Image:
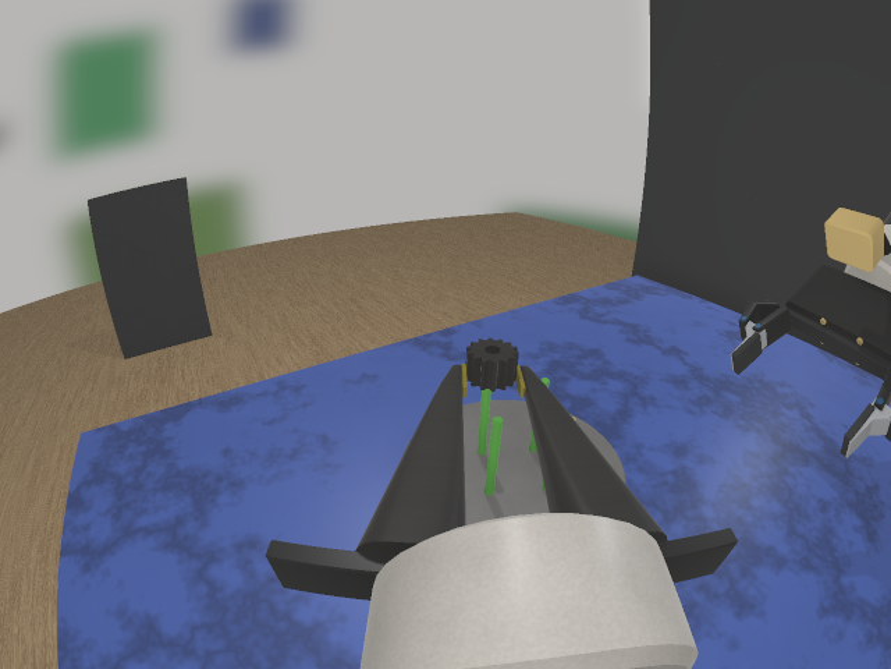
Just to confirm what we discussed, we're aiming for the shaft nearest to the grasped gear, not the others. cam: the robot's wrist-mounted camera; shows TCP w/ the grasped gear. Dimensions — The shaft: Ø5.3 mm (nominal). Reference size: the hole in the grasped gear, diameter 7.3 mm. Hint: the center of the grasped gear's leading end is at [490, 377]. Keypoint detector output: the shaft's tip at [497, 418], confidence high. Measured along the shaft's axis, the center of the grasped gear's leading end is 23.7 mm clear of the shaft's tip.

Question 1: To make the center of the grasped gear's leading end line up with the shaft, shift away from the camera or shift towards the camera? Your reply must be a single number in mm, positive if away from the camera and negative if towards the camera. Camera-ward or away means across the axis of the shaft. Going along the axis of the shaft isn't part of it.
2

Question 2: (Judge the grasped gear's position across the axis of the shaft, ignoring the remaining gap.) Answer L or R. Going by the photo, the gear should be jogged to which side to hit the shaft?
R

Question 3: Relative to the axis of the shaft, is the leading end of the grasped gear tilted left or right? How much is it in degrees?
0°

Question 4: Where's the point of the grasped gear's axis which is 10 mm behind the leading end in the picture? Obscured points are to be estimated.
[492, 357]

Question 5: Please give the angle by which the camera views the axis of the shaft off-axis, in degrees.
53°

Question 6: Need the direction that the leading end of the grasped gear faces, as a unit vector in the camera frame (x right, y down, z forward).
[-0.01, 0.90, 0.43]

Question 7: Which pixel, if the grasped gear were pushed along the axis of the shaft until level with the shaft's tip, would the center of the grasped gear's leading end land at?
[486, 419]
